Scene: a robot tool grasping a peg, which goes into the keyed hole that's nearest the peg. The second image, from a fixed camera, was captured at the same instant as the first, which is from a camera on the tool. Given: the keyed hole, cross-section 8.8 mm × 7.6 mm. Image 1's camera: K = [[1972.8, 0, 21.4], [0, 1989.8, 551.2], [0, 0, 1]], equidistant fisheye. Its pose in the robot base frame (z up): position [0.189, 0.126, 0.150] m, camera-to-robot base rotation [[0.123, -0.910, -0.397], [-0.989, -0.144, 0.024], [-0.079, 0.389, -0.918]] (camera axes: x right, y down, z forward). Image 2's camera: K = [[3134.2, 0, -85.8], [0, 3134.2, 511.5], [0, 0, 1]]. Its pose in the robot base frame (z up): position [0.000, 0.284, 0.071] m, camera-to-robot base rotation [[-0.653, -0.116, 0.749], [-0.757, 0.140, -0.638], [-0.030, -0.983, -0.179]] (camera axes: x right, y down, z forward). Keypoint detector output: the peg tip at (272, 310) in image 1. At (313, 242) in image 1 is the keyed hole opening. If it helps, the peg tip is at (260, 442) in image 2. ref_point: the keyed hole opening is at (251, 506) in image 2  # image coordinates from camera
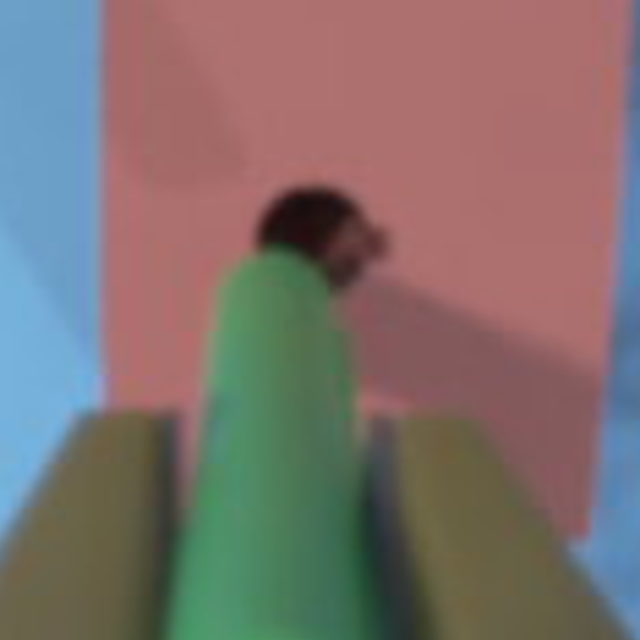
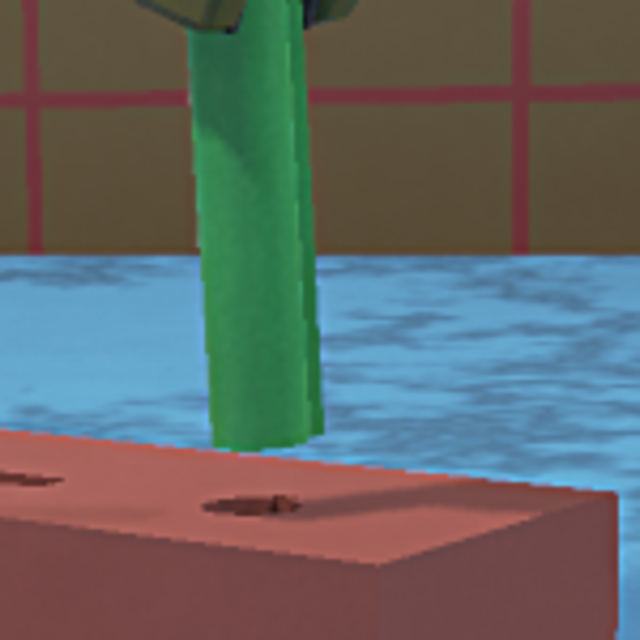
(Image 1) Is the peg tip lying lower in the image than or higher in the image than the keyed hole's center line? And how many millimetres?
Lower, 3.0 mm

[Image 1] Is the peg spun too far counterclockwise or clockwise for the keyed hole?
Clockwise

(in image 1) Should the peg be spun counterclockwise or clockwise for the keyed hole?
Counterclockwise

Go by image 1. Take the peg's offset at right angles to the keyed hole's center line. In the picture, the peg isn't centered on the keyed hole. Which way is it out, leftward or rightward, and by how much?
Leftward, 2.7 mm

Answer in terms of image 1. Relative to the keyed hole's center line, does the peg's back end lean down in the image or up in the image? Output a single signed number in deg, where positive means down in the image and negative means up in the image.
-1

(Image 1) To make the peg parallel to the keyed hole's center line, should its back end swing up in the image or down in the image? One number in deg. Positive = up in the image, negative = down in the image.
-1
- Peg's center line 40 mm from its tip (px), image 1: (268, 552)
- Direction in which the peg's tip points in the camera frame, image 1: [0.12, -0.37, 0.92]
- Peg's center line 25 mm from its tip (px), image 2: (241, 103)
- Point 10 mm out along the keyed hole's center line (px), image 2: (249, 375)
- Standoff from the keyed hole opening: 5.5 mm
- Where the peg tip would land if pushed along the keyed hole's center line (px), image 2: (261, 515)
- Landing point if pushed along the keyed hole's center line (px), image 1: (268, 286)

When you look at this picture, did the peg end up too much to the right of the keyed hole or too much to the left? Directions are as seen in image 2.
right

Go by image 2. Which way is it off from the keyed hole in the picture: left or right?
Right
